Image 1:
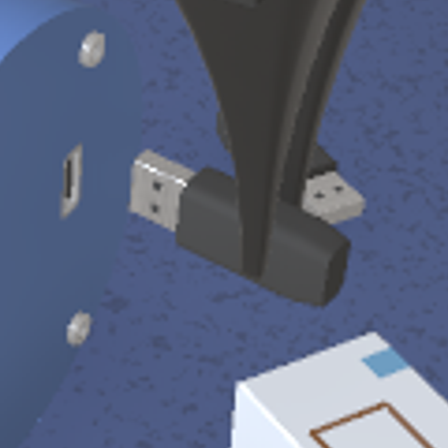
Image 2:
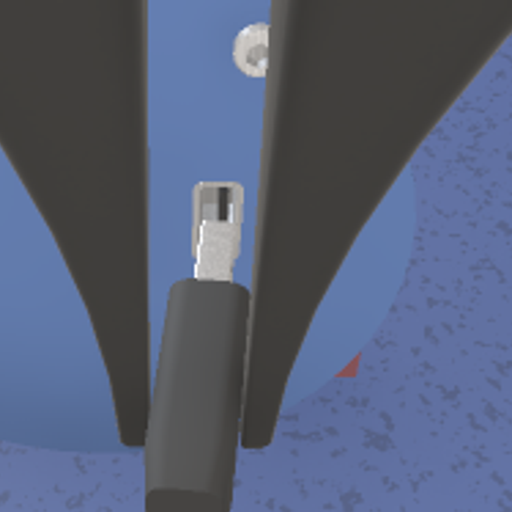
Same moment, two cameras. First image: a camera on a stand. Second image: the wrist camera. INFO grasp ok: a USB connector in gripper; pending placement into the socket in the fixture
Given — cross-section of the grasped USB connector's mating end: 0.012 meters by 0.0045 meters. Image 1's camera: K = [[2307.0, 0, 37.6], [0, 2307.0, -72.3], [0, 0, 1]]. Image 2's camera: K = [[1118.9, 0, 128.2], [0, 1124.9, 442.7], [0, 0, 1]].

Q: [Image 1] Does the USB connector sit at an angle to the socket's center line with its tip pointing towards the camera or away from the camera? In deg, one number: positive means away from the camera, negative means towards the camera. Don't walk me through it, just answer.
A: 2
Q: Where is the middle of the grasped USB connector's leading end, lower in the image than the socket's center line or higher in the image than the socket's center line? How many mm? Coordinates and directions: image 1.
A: higher, 5 mm
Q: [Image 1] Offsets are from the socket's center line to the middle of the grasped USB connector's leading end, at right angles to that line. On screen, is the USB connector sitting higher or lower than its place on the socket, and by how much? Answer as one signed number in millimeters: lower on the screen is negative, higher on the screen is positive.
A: +5 mm
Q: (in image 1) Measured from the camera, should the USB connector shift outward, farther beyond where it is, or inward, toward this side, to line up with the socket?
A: Outward
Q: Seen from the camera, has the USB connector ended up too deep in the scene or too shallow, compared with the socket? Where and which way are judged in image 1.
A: Too shallow
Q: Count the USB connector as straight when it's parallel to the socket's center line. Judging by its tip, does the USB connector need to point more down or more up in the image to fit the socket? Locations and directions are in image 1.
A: down
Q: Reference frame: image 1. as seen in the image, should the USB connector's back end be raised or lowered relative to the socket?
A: it should be raised.
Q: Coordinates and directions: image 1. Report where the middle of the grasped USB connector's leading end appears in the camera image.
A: (137, 179)
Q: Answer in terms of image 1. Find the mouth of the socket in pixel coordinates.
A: (71, 181)
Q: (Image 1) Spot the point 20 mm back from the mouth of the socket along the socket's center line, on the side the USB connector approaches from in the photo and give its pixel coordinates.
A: (163, 216)
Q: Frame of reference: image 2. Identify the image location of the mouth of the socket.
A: (217, 222)
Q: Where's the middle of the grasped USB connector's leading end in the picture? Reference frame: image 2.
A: (217, 254)
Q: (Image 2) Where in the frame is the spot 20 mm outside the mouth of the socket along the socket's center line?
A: (216, 319)
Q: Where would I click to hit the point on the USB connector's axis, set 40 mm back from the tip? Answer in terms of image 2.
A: (186, 499)
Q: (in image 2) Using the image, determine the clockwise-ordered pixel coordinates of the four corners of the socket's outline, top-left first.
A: (200, 187), (236, 187), (232, 255), (198, 254)
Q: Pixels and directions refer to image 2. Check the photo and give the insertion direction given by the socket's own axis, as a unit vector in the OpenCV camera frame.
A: [0.05, -0.78, 0.63]
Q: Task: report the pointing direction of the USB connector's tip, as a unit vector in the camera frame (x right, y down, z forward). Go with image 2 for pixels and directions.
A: [0.14, -0.79, 0.59]
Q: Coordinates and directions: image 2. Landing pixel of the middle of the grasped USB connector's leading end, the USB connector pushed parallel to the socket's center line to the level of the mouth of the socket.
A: (217, 187)
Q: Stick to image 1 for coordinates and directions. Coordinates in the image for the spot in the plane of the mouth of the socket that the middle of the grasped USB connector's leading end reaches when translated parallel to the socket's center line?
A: (72, 155)
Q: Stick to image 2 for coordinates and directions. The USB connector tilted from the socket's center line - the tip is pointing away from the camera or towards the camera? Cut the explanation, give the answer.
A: towards
